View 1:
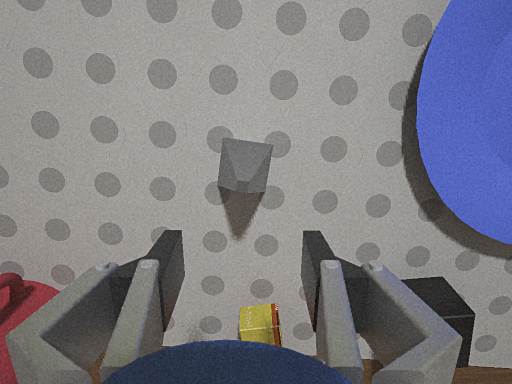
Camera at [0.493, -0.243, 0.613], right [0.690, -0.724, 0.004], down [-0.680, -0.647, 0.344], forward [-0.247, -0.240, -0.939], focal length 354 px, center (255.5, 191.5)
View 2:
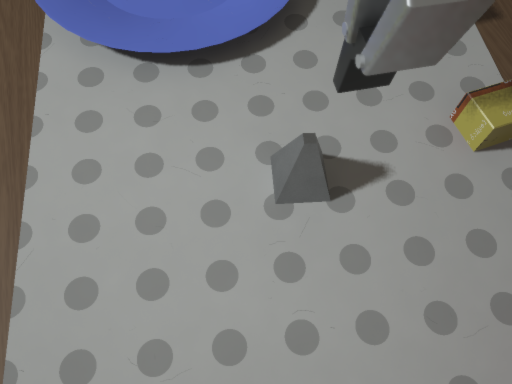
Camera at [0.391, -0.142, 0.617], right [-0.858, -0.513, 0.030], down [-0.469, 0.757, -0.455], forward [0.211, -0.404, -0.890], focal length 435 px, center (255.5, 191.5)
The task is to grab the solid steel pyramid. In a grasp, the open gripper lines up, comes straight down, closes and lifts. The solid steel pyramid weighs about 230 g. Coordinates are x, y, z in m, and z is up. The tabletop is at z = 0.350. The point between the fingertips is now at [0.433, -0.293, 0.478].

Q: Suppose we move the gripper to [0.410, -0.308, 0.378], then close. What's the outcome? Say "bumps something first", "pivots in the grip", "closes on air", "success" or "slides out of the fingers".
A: closes on air

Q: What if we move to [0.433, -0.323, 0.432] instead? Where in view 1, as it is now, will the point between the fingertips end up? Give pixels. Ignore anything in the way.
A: [283, 244]

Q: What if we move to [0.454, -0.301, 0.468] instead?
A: [287, 223]

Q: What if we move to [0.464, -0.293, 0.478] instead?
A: [294, 205]

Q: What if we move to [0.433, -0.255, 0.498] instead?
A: [162, 216]

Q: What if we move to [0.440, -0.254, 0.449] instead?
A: [193, 164]

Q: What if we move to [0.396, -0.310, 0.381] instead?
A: [230, 232]

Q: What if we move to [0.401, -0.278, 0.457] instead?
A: [178, 255]

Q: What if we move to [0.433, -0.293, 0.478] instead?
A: [243, 253]
